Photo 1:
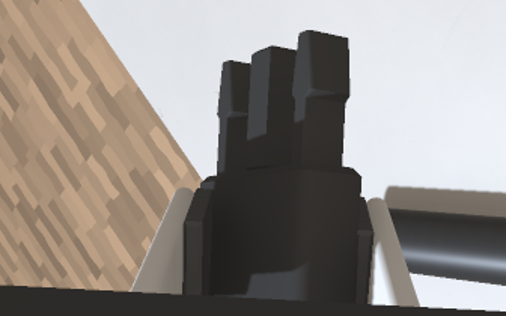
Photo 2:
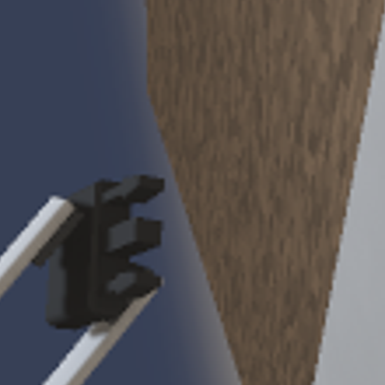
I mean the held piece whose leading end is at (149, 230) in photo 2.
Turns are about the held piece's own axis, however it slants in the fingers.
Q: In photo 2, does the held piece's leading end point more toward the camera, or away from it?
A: toward

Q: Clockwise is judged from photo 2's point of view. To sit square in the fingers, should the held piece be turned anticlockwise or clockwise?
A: clockwise

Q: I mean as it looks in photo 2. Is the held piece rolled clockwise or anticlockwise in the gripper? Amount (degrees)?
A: 30° anticlockwise

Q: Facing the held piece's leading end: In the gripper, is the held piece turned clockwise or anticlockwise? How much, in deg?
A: 30° anticlockwise

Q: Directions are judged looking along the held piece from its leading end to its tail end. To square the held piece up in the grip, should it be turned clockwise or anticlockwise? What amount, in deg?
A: 30° clockwise
